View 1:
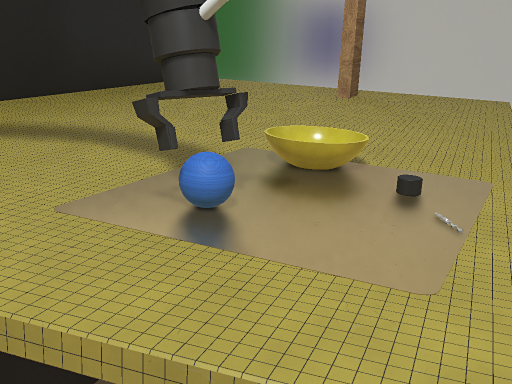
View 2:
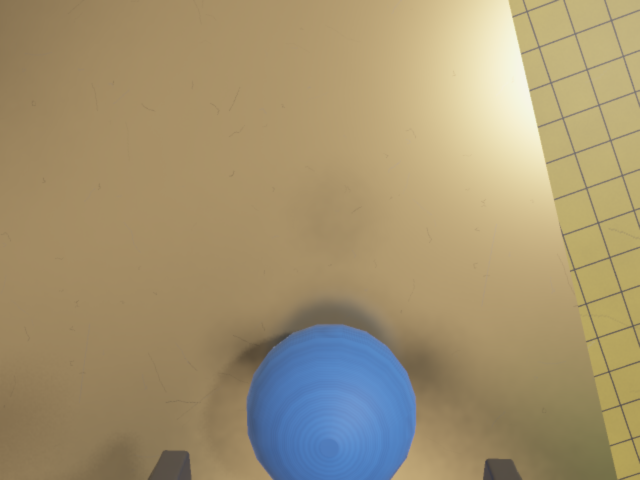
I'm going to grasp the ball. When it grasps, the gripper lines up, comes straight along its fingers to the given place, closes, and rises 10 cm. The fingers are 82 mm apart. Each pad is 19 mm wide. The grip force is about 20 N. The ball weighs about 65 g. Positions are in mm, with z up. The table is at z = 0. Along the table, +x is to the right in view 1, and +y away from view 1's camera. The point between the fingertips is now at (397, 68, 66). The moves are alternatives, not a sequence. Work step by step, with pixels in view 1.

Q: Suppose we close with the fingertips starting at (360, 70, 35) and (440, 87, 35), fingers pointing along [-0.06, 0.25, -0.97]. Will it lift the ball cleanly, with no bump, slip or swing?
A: Open fingertips: (166, 171) and (241, 171)
Their height above the table: 35 mm
Way in: clear.
The fingers overlap it by 27 mm from their tips.
Width at the pads: 56 mm
Once gripped, the pads press on it about 15° from head-on.
Weight: about 65 g
Center of mass: (207, 179)
The pads can hold that.
Answer: Yes

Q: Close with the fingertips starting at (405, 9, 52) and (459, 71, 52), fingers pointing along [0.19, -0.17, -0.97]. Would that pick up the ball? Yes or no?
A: Open fingertips: (204, 170) and (259, 160)
Their height above the table: 52 mm
Way in: clear.
Between the pads: nothing. They close 5 mm to the side of it.
Answer: No

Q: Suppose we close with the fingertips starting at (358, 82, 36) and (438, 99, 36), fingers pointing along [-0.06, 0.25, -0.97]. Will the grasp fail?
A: Open fingertips: (165, 168) and (239, 168)
Their height above the table: 36 mm
Way in: clear.
The fingers overlap it by 24 mm from their tips.
They meet a corner or a slope.
That's too steep for friction to hold.
Answer: Yes.
